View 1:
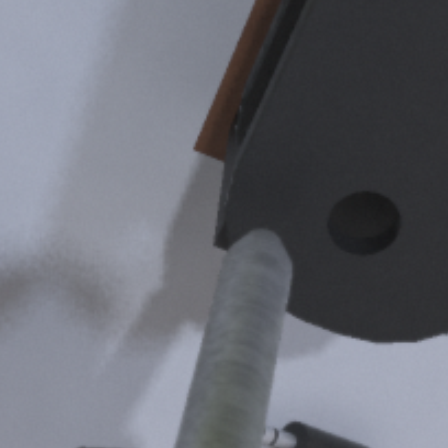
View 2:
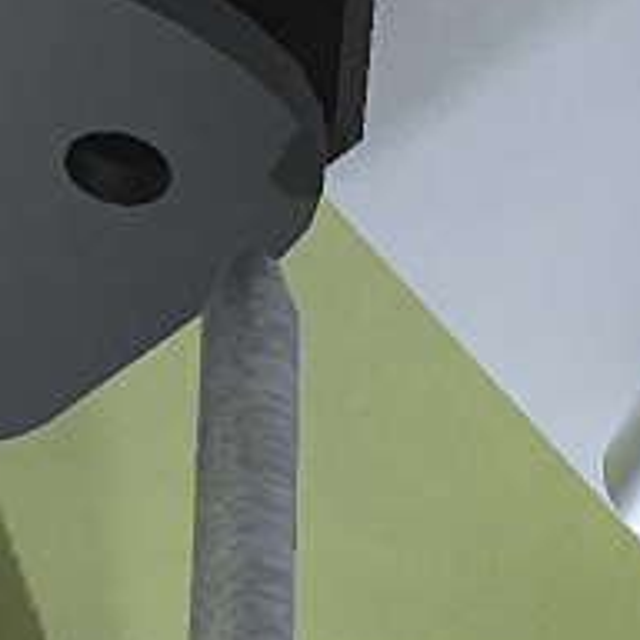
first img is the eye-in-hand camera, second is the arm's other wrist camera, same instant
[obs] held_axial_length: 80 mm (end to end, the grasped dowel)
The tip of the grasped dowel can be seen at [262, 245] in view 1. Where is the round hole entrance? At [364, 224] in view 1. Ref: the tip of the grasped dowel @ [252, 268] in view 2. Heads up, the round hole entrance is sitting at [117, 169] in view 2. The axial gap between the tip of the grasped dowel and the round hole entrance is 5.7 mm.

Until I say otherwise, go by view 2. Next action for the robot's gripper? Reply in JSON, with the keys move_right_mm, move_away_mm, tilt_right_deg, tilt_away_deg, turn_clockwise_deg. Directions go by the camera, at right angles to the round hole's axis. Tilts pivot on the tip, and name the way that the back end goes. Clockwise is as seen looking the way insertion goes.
{"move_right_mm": -11.8, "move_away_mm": -1.8, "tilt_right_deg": -4, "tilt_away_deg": -1, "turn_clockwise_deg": 0}
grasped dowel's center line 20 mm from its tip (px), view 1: [239, 349]
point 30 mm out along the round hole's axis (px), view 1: [369, 382]
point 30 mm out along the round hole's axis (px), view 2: [69, 507]
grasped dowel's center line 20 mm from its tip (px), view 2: [245, 493]
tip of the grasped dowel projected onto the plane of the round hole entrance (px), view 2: [258, 209]
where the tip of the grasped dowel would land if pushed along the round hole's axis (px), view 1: [264, 220]
